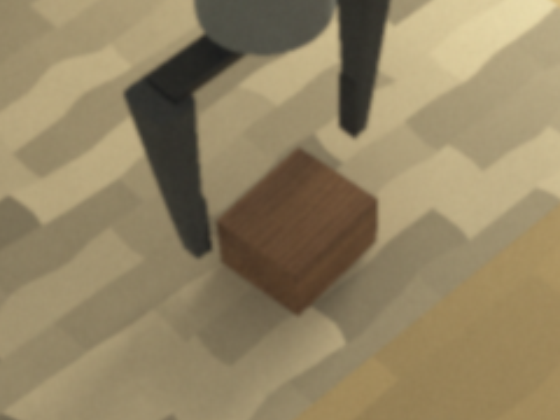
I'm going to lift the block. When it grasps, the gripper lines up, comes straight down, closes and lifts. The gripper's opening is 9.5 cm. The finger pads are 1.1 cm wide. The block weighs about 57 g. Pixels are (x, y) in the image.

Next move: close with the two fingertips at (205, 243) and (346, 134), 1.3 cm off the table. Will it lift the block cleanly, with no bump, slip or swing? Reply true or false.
false
